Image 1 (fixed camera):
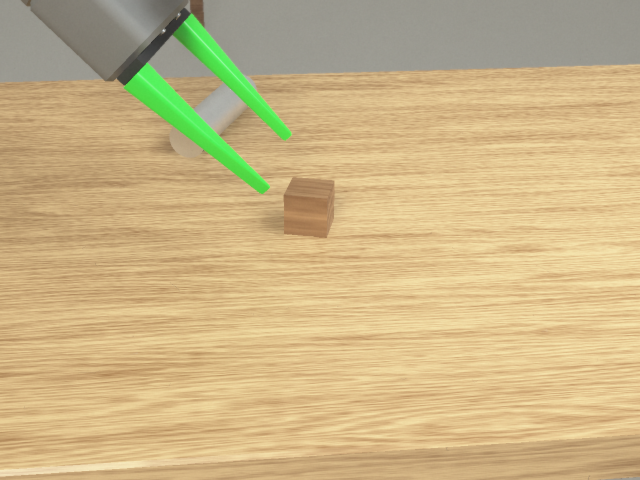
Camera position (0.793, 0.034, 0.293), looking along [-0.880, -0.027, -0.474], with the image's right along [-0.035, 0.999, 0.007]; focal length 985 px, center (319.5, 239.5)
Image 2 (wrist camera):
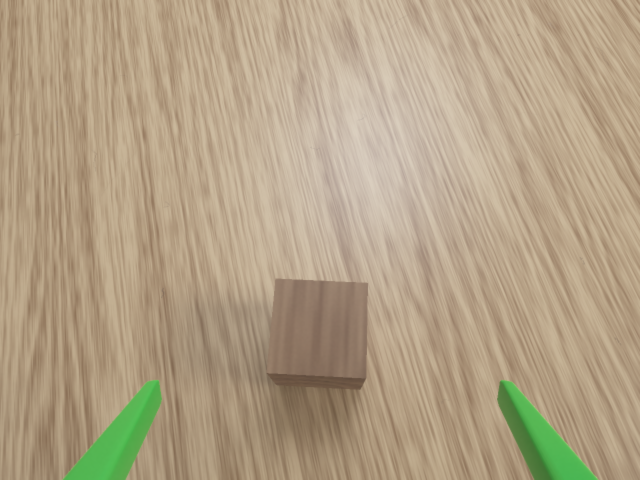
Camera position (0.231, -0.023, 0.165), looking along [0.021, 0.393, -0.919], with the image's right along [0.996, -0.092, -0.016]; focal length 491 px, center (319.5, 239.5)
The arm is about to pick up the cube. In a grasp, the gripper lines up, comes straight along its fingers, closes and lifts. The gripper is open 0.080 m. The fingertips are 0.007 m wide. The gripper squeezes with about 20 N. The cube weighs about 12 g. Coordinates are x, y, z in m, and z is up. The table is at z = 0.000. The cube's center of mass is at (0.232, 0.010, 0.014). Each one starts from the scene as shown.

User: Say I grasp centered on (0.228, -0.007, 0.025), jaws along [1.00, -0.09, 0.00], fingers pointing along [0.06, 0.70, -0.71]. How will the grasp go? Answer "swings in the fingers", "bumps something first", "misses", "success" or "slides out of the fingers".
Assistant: misses

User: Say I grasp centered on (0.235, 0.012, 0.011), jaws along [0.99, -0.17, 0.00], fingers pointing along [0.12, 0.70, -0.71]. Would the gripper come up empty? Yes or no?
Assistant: No

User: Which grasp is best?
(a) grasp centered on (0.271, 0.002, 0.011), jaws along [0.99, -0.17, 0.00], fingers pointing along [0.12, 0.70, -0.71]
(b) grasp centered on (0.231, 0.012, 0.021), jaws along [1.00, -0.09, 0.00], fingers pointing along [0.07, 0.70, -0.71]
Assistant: (b)
